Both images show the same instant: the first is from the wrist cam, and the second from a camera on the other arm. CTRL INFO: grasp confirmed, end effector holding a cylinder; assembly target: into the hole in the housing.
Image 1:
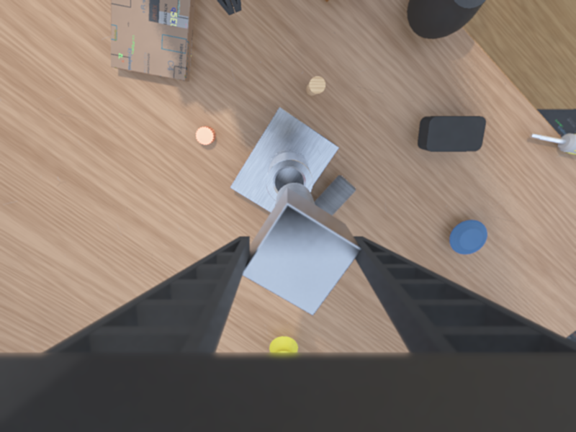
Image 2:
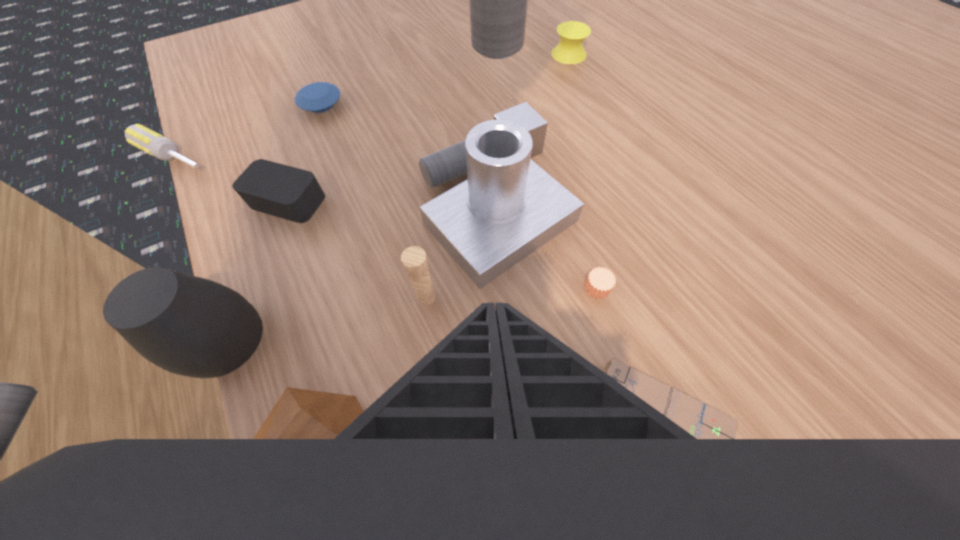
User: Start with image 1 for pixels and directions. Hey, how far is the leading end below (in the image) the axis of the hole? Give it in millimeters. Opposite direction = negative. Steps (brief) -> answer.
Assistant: Leading end at x=294, y=200, hole at x=289, y=182
Gap along the axis ≈ 62.2 mm
Pushed straight in, it lands at x=292, y=182
Its miss has a component of 0.4 px toward the top of the picture
Scale that way ≈ 1.01 px/mm
Offset = 0.4 / 1.01 = 0.4 mm
=> -0.4

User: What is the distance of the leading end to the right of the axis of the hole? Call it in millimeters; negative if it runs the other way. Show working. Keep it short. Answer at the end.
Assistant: Leading end at x=294, y=200, hole at x=289, y=182
Gap along the axis ≈ 62.2 mm
Pushed straight in, it lands at x=292, y=182
Its miss has a component of 2.9 px to the right
Scale that way ≈ 1.03 px/mm
Offset = 2.9 / 1.03 = 2.8 mm
=> +2.8

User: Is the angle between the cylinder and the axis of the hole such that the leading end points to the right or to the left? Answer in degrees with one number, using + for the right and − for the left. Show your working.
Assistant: Leading end at x=294, y=200
50 mm back along its center line: x=295, y=217
If it were straight, that would be at x=296, y=222
The difference has a component of 0.5 px to the left
At about 1.62 px/mm, that's 0.5 / 1.62 = 0.3 mm
Its back end leans asin(0.3 / 50) = 0° that way
=> 0

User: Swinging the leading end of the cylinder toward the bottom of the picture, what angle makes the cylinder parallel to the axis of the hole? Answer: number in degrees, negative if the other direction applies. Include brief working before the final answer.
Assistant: Leading end at x=294, y=200
50 mm back along its center line: x=295, y=217
If it were straight, that would be at x=296, y=222
The difference has a component of 5.2 px toward the top of the picture
At about 1.52 px/mm, that's 5.2 / 1.52 = 3.4 mm
Its back end leans asin(3.4 / 50) = 4° that way, so its leading end points toward the bottom of the picture
=> -4

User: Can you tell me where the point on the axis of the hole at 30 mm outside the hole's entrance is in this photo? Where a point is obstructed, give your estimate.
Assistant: x=289, y=190

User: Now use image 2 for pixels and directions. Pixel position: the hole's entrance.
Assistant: x=498, y=141

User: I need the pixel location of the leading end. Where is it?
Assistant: x=497, y=44

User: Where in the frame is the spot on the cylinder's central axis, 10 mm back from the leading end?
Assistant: x=498, y=24

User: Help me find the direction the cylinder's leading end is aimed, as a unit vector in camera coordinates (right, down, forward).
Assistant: [0.03, 0.44, 0.90]

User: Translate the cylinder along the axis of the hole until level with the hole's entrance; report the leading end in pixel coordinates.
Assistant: x=494, y=140

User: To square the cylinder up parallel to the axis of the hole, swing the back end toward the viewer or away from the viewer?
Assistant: Away

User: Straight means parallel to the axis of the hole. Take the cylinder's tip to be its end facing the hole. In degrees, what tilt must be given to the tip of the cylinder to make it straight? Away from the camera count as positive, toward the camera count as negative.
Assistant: -4°
